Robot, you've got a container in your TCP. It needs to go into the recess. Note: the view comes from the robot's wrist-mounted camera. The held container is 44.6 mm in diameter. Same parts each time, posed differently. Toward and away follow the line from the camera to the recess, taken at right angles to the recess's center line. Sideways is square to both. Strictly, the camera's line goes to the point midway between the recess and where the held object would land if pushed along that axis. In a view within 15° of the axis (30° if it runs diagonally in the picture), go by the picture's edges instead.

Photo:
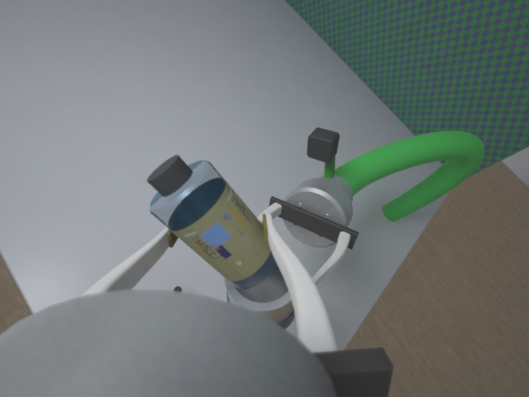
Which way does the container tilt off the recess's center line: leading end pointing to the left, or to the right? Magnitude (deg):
right, 30.7°
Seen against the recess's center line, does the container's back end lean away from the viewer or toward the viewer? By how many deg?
away, 9.7°
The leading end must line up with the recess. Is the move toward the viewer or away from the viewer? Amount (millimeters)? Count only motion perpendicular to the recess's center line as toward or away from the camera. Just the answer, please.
away, 3.9 mm
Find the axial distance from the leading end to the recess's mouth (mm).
20.8 mm

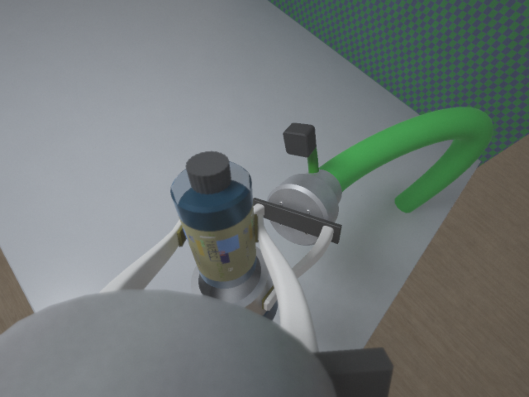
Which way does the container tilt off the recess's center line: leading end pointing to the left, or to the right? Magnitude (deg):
left, 6.8°
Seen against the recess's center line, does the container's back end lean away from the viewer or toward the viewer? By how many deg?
toward, 5.2°
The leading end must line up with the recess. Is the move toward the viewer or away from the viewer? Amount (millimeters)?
toward, 1.9 mm
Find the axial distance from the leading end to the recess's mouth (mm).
10.2 mm

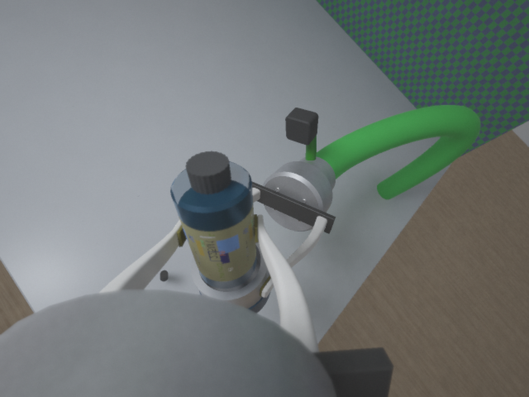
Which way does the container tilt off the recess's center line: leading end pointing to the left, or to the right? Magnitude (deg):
left, 3.7°
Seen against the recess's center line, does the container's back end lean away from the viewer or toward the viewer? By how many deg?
away, 4.6°
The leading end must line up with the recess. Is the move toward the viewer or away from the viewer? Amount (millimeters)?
away, 5.8 mm
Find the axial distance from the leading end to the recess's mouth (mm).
8.3 mm

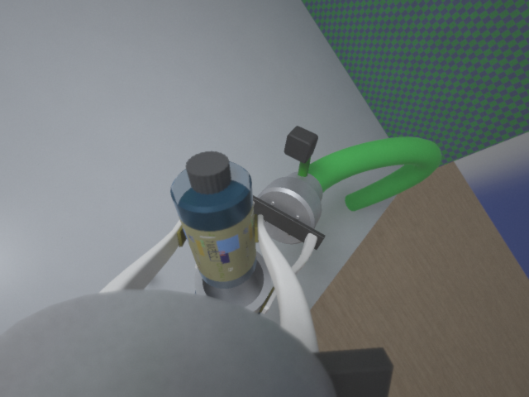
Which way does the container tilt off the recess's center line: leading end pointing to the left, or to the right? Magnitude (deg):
right, 9.4°
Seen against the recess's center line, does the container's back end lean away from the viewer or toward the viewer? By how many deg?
away, 7.1°
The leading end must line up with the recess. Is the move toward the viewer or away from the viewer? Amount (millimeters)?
toward, 3.0 mm
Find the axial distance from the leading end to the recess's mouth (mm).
20.1 mm

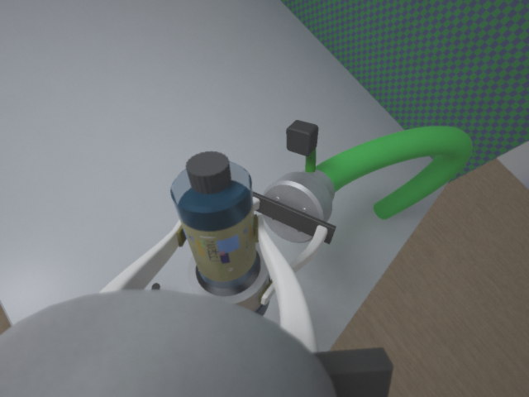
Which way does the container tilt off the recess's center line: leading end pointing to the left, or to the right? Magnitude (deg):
0.0°
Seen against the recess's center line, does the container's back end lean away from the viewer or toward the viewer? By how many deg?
0.0°
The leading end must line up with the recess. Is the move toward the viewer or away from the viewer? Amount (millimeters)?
0.0 mm
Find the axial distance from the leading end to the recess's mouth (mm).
2.7 mm

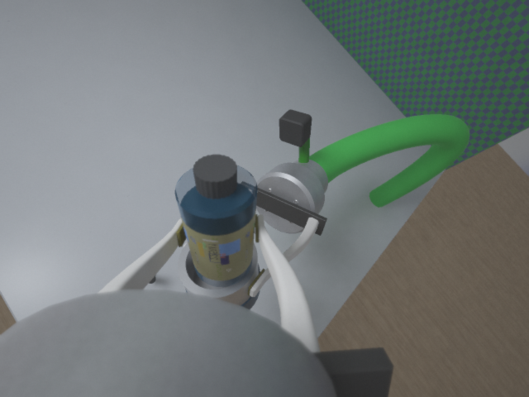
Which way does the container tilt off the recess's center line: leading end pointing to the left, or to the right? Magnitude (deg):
left, 4.6°
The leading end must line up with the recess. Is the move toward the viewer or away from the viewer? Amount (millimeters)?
away, 4.9 mm
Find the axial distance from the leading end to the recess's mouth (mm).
1.8 mm
